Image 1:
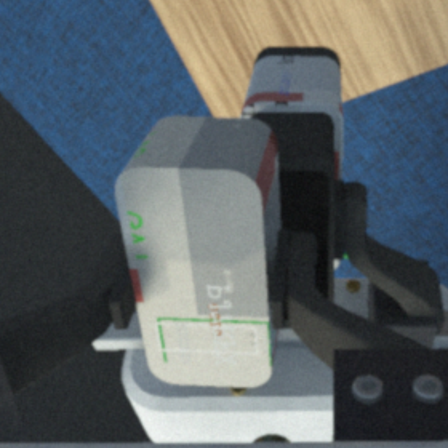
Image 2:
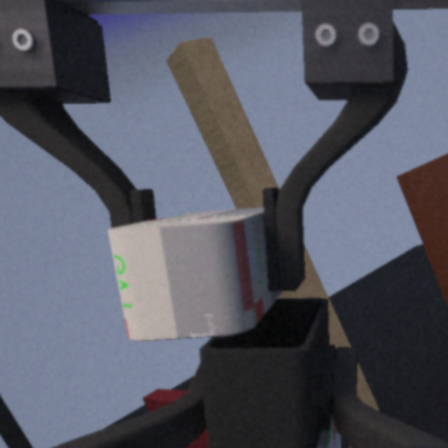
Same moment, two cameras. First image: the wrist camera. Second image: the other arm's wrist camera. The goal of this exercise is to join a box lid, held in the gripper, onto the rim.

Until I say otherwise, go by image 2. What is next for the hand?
Tilt the box lid's rear end 3° right, pivoting on its leading end. Shift the box lid 12 mm right and 11 mm towards the camera. Then guide it straight on.
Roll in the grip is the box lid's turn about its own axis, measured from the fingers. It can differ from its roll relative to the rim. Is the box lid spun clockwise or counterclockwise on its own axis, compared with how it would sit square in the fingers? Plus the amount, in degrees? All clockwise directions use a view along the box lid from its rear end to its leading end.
0°
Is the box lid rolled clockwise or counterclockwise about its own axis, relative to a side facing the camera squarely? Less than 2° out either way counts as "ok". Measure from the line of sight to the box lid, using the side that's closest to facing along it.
Clockwise
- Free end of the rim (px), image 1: [288, 250]
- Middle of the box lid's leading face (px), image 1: [222, 225]
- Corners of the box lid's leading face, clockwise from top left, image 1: [148, 114], [276, 118], [284, 318], [178, 314]
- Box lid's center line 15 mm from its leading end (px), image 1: [207, 268]
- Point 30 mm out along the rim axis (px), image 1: [280, 347]
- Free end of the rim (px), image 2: [274, 320]
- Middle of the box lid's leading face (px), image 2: [220, 307]
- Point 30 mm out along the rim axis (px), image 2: [266, 181]
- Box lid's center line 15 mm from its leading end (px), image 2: [211, 243]
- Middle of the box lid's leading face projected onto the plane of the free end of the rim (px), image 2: [221, 312]
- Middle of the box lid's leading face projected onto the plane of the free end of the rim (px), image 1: [223, 222]
